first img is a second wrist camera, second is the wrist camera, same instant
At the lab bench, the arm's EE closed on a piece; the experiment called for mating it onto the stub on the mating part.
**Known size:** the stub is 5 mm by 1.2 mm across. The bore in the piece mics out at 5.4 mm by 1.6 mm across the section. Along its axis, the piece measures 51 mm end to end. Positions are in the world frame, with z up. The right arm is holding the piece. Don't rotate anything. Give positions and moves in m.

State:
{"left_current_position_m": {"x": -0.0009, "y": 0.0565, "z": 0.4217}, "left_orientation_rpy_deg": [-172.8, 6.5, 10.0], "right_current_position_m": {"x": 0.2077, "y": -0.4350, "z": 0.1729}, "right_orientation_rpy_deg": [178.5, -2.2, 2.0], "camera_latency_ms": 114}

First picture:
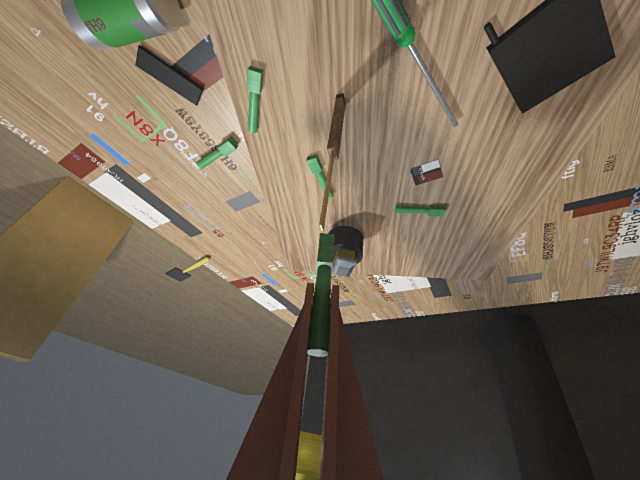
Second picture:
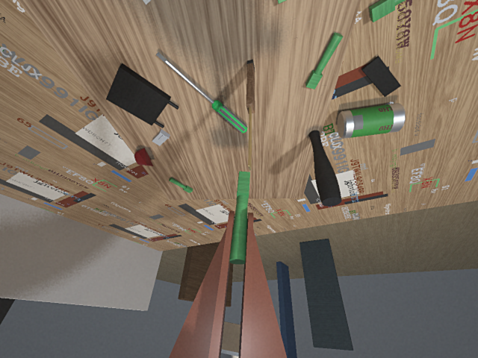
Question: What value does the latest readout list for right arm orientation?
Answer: [178.5, -2.2, 2.0]
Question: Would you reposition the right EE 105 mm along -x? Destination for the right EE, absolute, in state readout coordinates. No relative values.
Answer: {"x": 0.1027, "y": -0.4350, "z": 0.1729}
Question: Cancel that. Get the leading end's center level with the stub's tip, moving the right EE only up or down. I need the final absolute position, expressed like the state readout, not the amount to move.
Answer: {"x": 0.2077, "y": -0.4350, "z": 0.1657}
